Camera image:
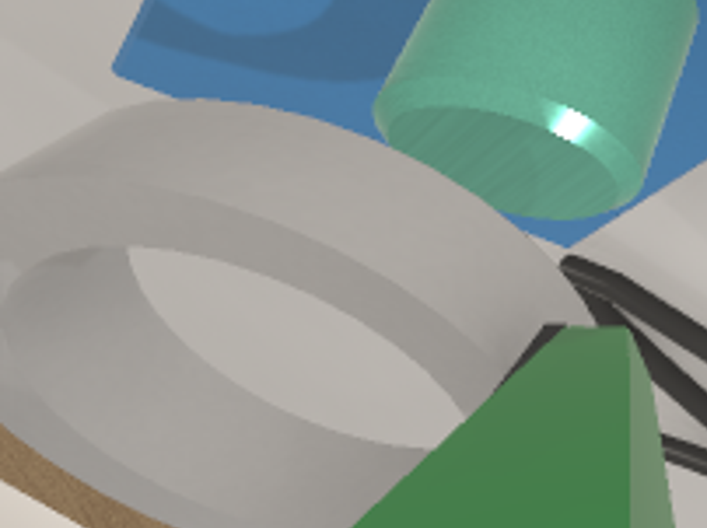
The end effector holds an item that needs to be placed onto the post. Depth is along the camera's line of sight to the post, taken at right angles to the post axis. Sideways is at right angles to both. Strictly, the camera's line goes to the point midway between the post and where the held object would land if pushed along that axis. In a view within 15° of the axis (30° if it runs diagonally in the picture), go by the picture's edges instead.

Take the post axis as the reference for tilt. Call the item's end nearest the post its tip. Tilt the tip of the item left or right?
Left
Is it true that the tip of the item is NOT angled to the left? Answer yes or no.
yes
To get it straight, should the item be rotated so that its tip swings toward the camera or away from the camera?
Toward the camera
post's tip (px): (507, 168)
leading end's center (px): (347, 322)
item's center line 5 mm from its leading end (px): (302, 367)
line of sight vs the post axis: 63 degrees
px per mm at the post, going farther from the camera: 5.0
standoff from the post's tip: 17.2 mm
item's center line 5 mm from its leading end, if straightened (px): (318, 380)
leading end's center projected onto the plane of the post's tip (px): (432, 149)
